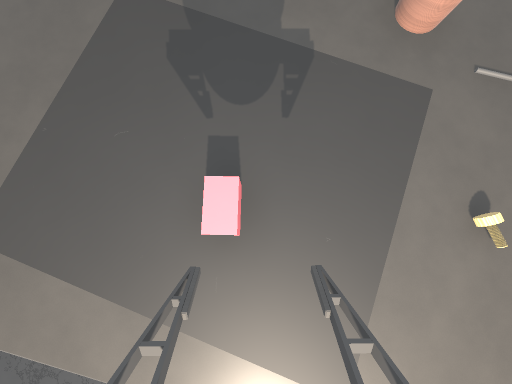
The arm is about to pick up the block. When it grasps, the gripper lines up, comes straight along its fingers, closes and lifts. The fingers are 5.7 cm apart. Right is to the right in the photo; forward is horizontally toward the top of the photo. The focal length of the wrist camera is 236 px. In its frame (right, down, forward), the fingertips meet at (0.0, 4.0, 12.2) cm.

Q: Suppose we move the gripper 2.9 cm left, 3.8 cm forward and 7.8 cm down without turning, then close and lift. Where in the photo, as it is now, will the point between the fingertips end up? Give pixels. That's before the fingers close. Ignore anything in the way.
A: (222, 211)

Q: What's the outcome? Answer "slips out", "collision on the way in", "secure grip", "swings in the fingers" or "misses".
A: secure grip

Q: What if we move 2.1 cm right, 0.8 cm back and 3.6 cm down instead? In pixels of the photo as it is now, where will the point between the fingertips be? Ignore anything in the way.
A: (287, 274)

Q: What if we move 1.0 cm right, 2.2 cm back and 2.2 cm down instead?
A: (273, 302)
